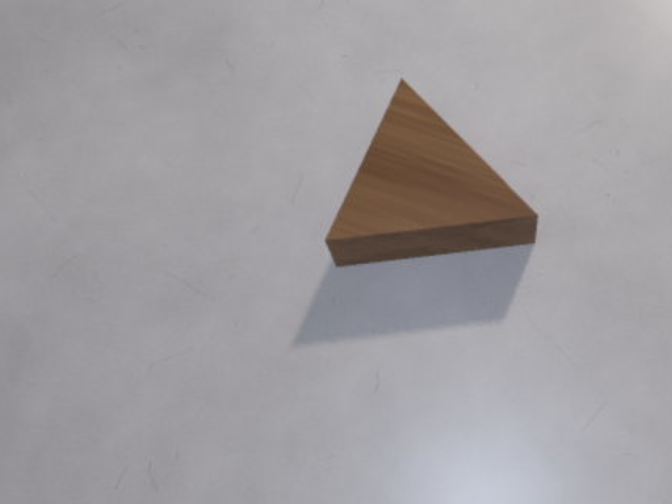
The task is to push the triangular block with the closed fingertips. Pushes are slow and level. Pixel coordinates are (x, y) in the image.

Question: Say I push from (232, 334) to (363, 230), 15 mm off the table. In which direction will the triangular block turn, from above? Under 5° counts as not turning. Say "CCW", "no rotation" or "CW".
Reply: no rotation
